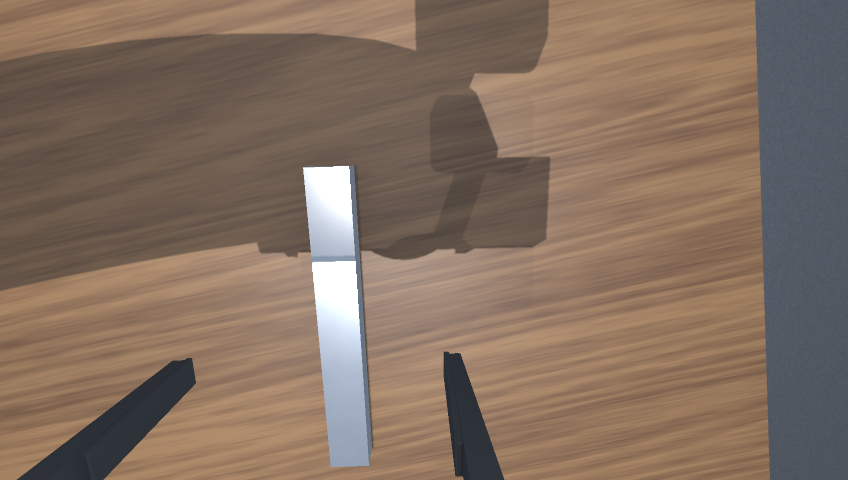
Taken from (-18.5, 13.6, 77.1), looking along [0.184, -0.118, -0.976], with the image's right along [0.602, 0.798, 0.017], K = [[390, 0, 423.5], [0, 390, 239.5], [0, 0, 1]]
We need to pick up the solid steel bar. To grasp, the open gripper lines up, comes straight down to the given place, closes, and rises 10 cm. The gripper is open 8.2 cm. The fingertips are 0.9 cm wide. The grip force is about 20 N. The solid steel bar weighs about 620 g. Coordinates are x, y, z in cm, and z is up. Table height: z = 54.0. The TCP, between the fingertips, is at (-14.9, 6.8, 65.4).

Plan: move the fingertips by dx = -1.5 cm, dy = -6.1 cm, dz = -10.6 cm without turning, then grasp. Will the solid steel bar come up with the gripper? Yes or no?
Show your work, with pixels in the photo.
Open fingertips: (200, 313) and (336, 309)
Their height above the table: 0.7 cm
Way in: a finger hits the solid steel bar at (334, 308).
Answer: No
